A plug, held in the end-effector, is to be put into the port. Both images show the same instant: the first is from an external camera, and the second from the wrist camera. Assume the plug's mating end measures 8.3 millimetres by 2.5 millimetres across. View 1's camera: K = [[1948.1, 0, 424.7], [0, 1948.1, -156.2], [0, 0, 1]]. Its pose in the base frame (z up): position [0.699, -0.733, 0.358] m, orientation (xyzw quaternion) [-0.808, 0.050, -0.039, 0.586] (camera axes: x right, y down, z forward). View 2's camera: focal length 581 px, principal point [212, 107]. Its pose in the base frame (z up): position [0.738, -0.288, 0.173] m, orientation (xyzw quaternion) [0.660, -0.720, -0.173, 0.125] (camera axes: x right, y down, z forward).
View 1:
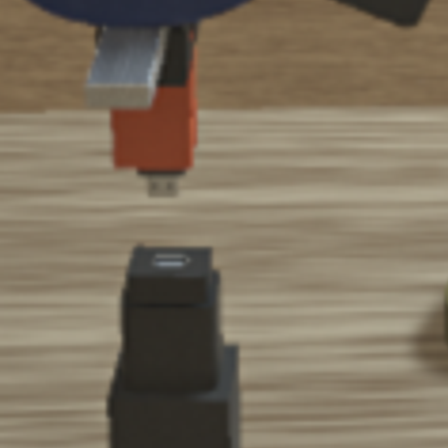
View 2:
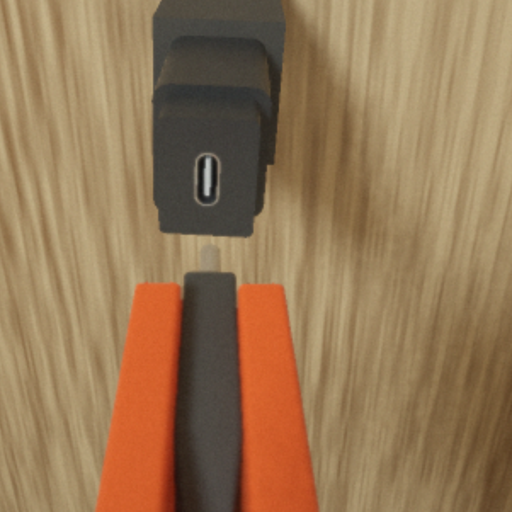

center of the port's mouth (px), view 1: [169, 260]
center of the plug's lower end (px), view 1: [163, 195]
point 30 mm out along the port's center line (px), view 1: [165, 157]
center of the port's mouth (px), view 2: [207, 180]
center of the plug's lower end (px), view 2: [210, 270]
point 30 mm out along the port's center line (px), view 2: [191, 326]
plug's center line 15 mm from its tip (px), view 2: [209, 369]
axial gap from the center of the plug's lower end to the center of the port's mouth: 20.0 mm
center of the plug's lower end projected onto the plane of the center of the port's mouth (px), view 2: [216, 184]
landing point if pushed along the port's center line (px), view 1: [166, 263]
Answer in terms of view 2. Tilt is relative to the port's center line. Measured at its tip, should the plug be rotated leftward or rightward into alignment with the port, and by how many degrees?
Rightward, 2.6°
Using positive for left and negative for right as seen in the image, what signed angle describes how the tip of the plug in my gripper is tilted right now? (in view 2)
2.6°
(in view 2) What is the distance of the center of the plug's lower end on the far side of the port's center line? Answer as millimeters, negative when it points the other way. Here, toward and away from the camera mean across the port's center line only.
+0.6
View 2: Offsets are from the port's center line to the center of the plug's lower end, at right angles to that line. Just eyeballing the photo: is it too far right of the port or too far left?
It's too far right.
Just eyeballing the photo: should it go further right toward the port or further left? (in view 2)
It should go further left.
